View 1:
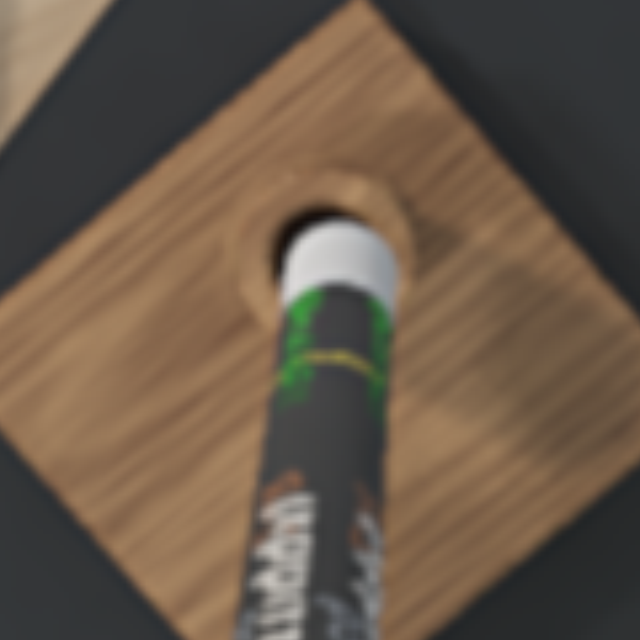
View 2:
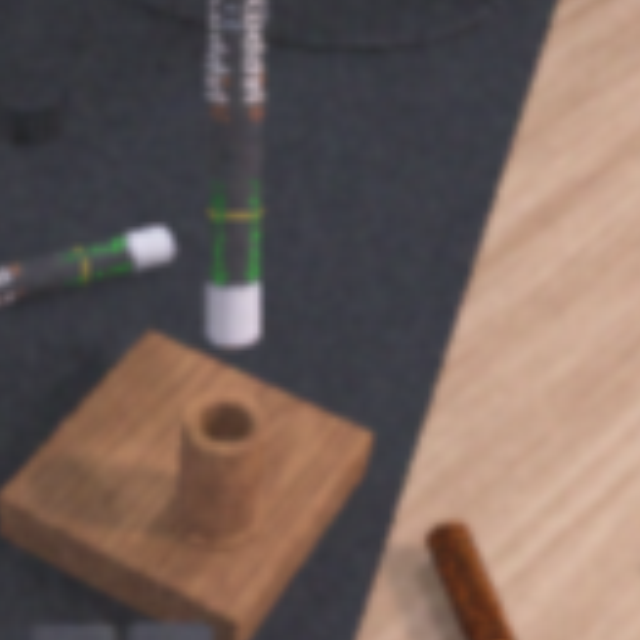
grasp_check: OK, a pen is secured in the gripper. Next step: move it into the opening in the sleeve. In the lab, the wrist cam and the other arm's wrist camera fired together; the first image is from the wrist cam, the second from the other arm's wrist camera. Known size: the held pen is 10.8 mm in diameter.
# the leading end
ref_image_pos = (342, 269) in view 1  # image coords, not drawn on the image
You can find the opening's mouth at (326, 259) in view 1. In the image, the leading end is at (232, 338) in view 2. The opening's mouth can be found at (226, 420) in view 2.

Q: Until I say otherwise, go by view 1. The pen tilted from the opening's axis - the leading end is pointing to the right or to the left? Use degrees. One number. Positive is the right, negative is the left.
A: 4.2
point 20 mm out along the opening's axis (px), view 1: (331, 266)
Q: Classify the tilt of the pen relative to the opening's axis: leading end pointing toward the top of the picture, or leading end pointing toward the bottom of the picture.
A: up
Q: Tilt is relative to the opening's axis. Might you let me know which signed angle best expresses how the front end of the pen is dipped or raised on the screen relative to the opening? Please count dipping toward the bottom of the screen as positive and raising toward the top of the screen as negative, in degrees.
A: -23.1°
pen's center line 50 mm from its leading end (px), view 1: (315, 539)
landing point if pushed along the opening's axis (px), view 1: (334, 258)
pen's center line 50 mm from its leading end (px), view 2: (235, 106)
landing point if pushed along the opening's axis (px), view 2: (222, 421)
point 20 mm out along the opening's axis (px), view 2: (233, 360)
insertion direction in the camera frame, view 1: [0.00, -0.10, 1.00]
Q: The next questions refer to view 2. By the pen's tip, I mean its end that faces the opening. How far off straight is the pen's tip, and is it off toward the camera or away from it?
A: 22.9°, toward the camera
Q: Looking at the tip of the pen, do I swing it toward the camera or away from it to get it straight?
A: Away
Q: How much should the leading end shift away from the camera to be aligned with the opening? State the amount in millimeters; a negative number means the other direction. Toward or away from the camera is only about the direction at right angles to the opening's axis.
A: 0
